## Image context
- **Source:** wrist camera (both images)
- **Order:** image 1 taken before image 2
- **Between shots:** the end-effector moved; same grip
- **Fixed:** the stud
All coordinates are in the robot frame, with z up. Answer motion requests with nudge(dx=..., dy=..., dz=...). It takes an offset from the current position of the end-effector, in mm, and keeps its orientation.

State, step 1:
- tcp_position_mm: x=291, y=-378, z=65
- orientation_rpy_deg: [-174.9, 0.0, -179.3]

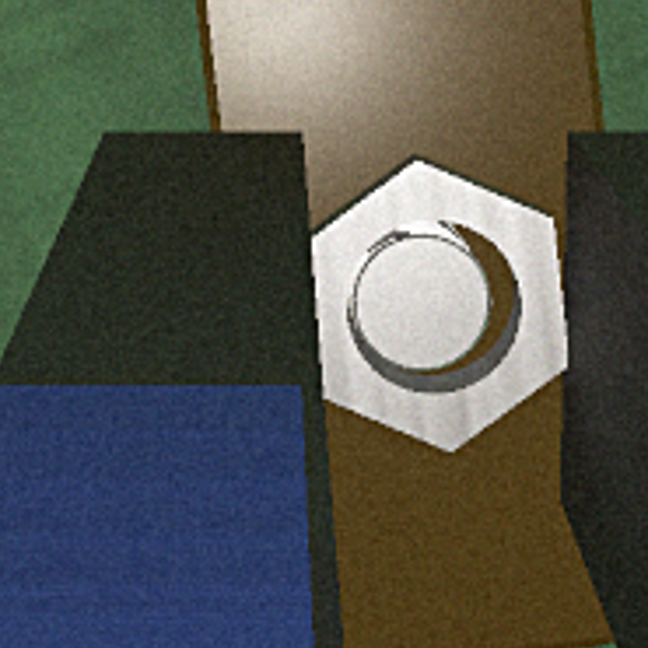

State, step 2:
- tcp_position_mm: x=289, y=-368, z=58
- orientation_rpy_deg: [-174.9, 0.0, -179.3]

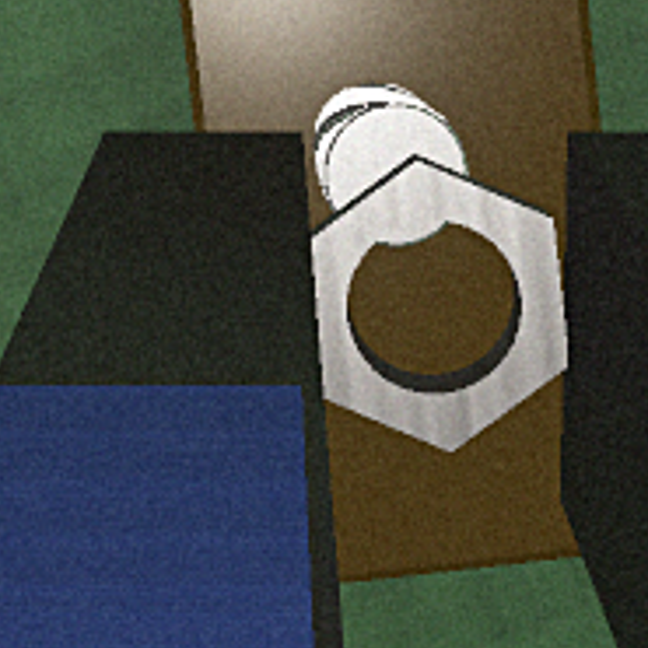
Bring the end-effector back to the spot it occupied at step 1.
nudge(dx=2, dy=-10, dz=7)
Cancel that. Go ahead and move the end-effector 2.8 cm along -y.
nudge(dx=0, dy=-28, dz=0)
